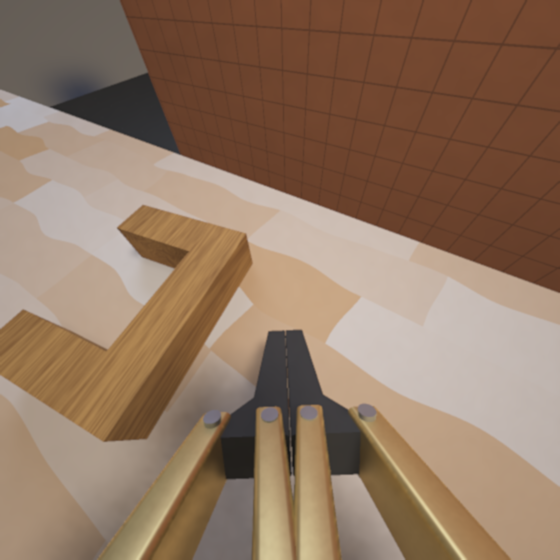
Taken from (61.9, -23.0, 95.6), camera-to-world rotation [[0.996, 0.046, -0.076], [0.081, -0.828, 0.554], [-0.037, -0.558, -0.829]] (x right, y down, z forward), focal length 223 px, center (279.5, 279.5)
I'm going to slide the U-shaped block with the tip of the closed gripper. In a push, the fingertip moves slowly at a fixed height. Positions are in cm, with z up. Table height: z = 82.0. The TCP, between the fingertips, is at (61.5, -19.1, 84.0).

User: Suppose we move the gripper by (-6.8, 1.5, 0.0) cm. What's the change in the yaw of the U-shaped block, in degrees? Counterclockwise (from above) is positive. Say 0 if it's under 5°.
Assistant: 0
